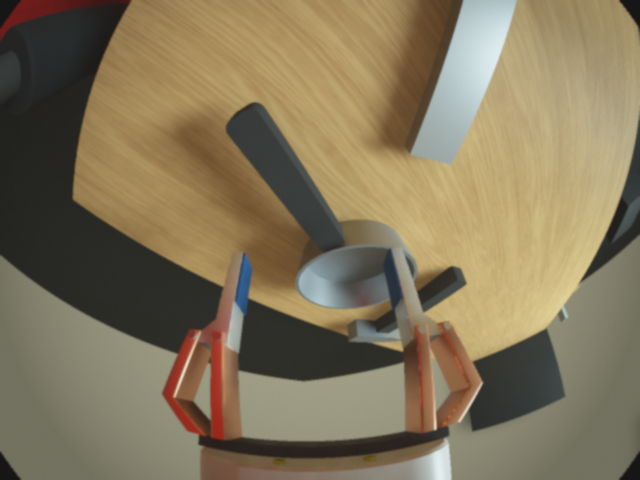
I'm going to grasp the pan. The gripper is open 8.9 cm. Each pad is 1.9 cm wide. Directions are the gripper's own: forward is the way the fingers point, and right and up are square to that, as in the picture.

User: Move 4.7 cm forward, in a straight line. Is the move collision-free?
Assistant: Yes
